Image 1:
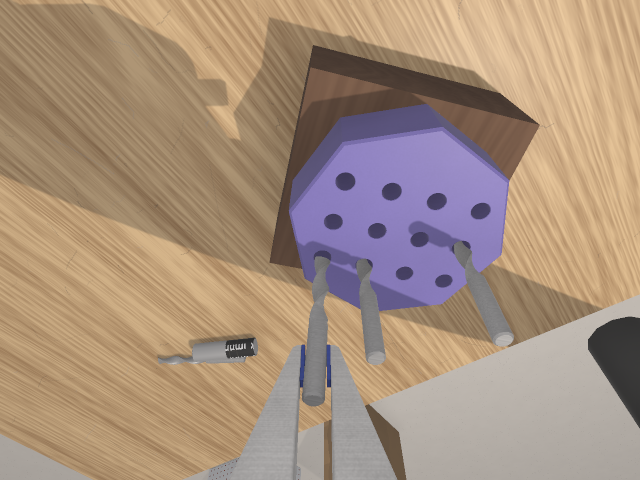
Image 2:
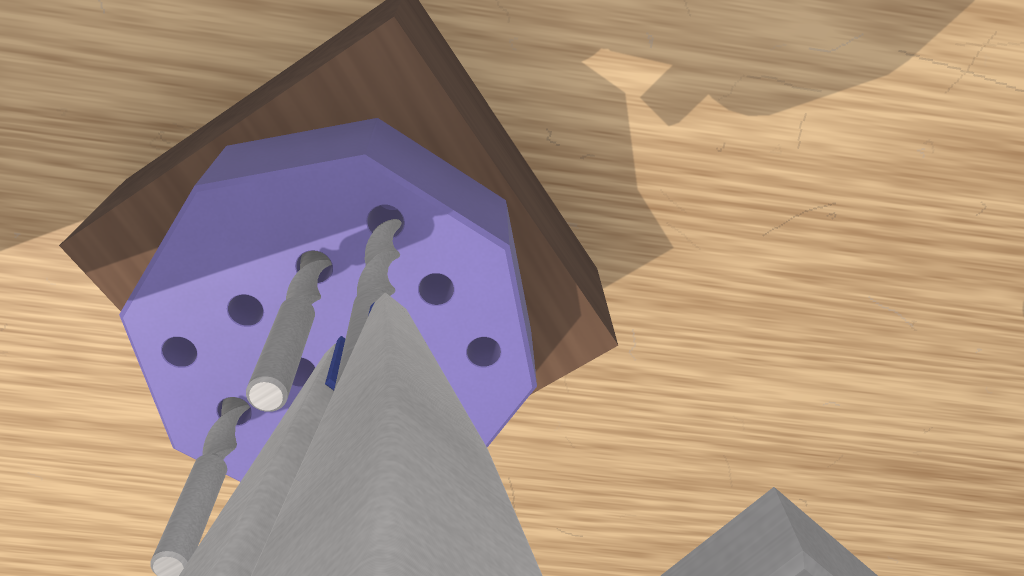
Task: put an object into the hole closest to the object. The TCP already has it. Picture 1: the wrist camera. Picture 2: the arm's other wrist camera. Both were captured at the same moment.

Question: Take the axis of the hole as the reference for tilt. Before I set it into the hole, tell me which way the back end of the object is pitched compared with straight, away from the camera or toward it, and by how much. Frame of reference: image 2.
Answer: Toward the camera by 2°
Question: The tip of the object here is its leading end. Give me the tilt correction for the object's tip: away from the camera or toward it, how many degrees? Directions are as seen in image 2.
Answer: Toward the camera, 2°
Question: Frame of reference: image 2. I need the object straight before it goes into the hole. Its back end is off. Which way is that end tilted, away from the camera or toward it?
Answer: Toward the camera.
